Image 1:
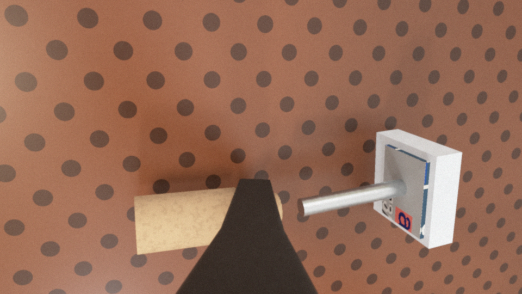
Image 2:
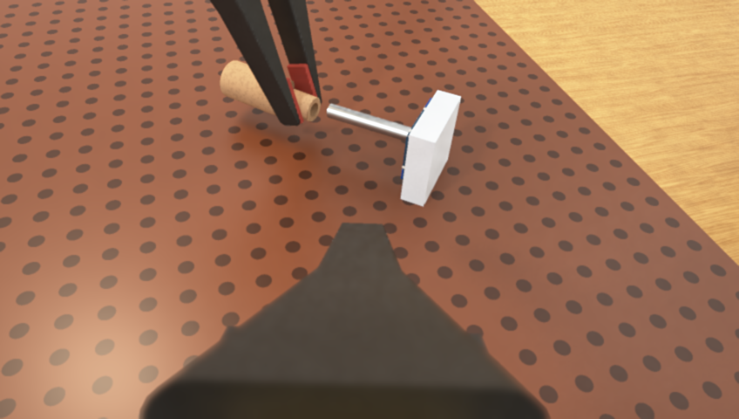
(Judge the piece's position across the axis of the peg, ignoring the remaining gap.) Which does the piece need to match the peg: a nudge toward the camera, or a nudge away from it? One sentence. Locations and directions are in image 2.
It needs a nudge toward the camera.

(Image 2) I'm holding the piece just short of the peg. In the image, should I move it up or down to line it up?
up

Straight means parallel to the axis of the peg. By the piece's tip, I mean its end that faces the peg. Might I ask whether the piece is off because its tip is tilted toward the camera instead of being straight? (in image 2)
Yes

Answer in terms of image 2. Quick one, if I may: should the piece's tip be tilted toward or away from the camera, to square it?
Away

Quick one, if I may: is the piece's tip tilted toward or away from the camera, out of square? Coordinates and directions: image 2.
Toward

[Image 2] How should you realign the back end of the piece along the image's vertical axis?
Tilt it down
